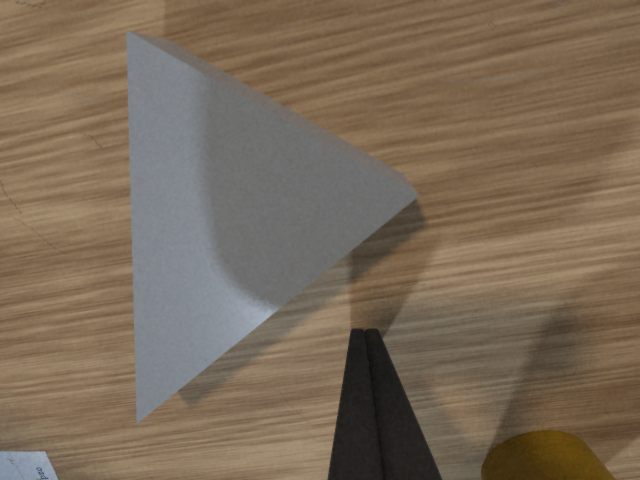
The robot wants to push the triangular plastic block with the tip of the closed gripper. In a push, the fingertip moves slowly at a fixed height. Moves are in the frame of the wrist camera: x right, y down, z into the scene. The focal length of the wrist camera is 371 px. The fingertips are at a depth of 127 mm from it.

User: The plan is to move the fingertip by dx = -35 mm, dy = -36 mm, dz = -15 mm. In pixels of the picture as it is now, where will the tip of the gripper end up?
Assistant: (254, 240)

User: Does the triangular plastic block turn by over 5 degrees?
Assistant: No

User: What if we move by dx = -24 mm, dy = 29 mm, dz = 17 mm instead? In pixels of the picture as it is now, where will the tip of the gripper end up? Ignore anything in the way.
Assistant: (296, 408)
